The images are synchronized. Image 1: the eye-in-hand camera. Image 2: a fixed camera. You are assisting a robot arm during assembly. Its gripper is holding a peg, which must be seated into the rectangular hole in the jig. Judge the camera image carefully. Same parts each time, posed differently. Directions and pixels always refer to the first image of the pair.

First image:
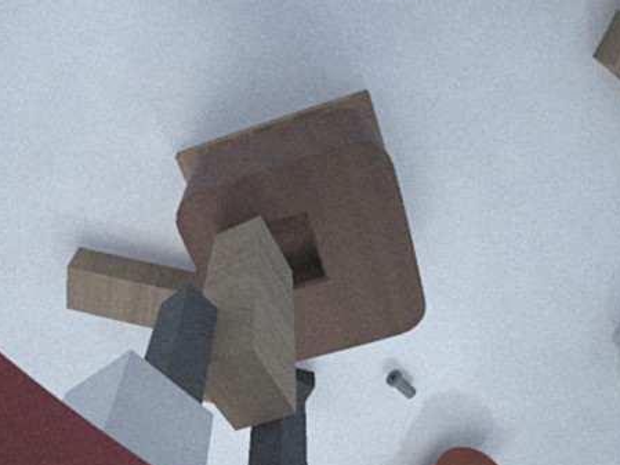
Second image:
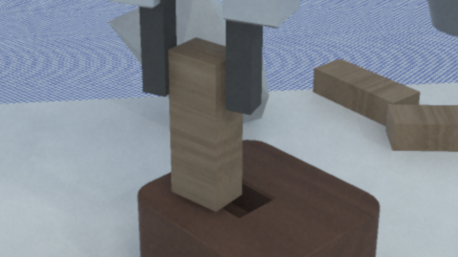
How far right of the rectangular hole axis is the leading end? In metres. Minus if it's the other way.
-0.0105
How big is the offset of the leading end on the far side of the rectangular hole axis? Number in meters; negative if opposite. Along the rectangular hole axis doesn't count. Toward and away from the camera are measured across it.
-0.0016
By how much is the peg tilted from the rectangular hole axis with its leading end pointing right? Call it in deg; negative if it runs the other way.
0
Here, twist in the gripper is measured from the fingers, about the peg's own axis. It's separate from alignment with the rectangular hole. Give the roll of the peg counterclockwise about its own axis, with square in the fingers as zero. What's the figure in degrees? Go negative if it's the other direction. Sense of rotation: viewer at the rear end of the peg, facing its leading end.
-14

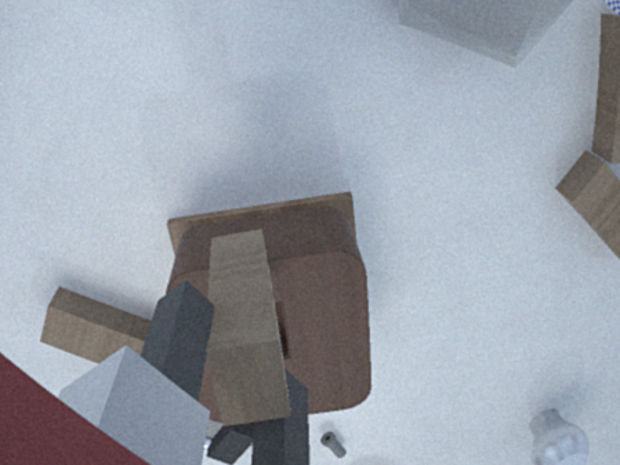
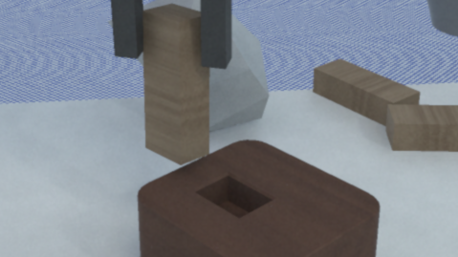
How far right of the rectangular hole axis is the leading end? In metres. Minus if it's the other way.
-0.0060
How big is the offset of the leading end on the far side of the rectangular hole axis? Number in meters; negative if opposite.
-0.0316
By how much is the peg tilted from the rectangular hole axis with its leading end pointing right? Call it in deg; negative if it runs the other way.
-3
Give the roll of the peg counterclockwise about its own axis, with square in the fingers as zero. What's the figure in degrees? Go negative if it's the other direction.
-32

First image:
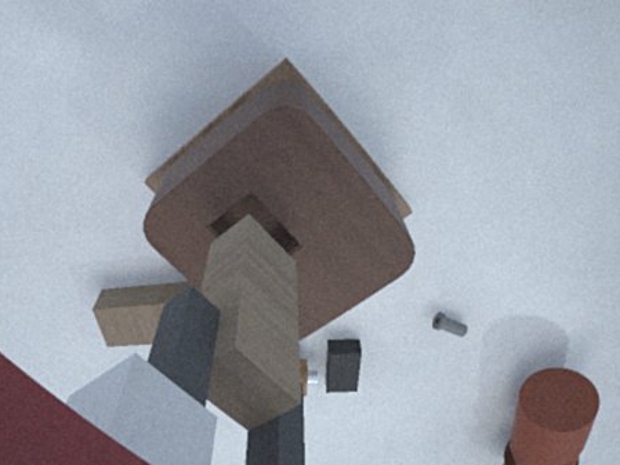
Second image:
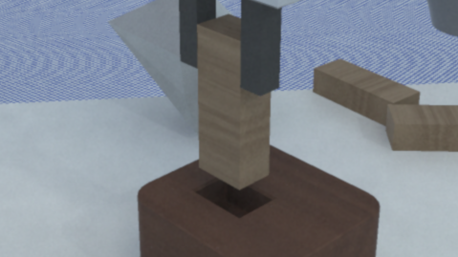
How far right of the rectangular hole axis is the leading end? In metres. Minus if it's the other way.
0.0000
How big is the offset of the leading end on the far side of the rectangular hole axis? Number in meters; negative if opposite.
0.0000
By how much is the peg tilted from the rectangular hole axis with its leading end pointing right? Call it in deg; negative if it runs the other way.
0
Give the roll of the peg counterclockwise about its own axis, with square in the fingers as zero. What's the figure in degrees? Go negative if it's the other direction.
0

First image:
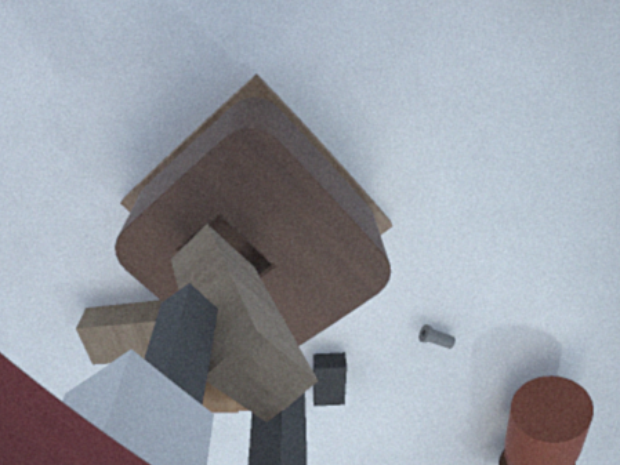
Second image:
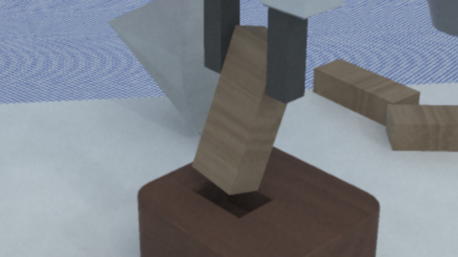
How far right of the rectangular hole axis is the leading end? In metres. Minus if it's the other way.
-0.0036
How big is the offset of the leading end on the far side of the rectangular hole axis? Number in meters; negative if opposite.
-0.0011
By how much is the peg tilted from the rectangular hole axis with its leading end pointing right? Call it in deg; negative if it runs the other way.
-15
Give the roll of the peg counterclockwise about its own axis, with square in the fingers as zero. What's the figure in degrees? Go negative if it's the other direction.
1

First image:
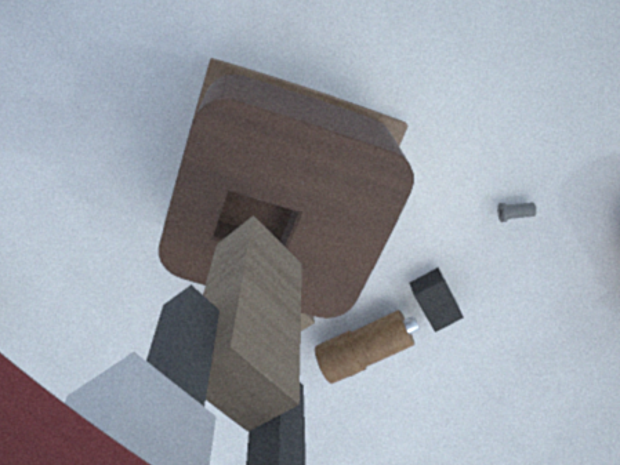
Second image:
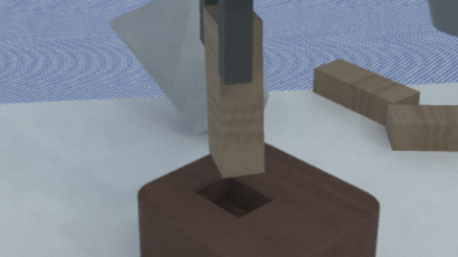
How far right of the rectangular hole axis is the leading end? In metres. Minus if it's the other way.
0.0018
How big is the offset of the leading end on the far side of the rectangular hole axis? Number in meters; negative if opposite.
0.0013
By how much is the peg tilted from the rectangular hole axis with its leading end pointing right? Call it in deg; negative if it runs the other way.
2
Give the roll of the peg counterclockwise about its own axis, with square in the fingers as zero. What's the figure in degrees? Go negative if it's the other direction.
2
